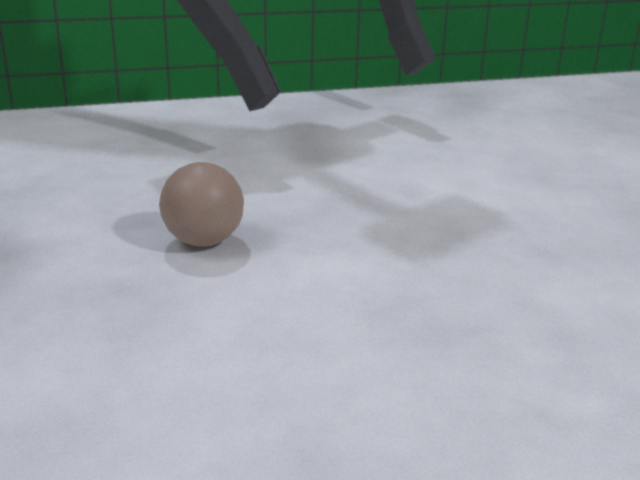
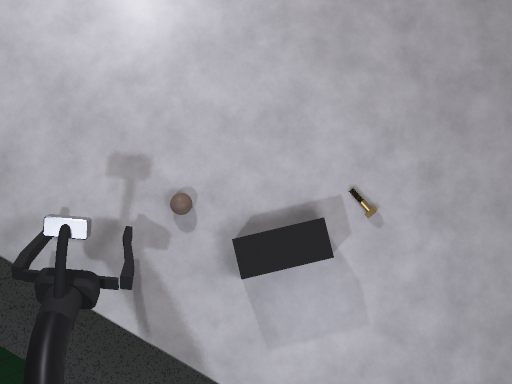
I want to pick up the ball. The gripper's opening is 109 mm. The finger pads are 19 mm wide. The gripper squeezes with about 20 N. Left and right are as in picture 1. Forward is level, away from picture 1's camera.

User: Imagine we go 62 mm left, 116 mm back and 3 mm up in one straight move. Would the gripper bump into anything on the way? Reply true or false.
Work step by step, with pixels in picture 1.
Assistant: Path of the gripper's tip: (349, 83) to (211, 147)
Height above the table: 36 mm to 39 mm
Nothing is in the way.
Answer: false
